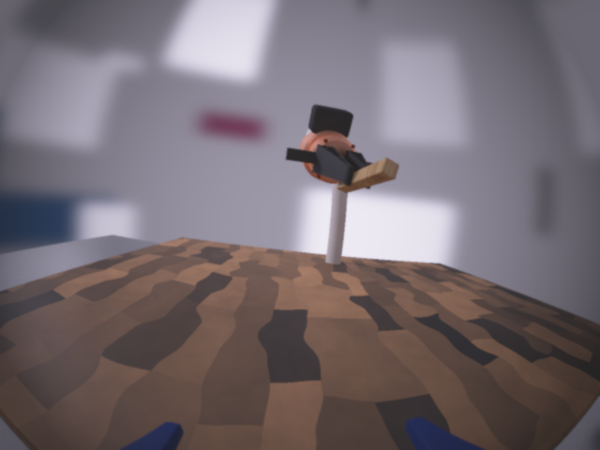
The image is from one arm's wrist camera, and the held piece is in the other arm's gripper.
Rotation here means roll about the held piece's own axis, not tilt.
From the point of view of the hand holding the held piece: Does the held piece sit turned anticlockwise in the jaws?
yes
